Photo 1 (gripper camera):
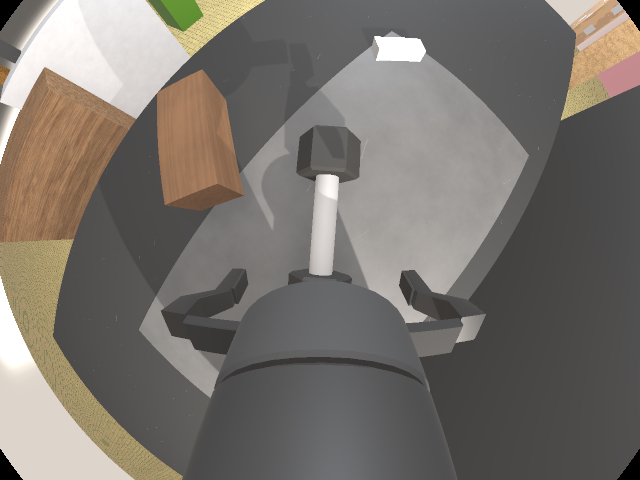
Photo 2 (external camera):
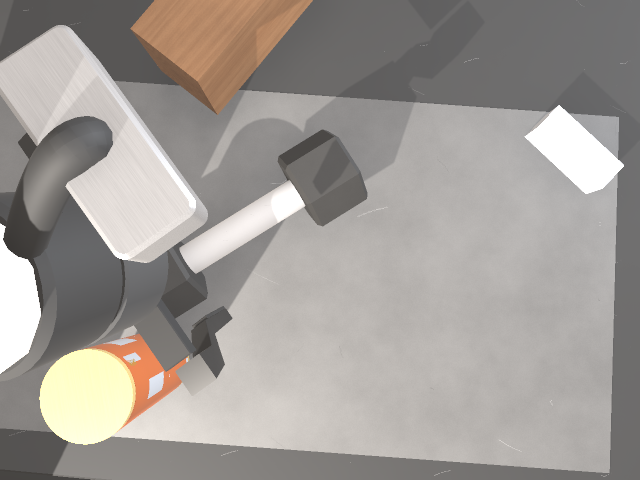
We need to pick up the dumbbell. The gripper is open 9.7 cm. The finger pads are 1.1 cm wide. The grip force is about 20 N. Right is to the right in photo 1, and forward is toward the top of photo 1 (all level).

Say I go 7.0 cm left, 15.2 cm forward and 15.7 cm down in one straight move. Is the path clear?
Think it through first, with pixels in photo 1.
Path of the gripper's tip: [323, 278] to [271, 140]
Height above the table: 12.8 cm to -2.9 cm
After 11.3 cm, a finger hits the wooden block at [215, 183].
Answer: No
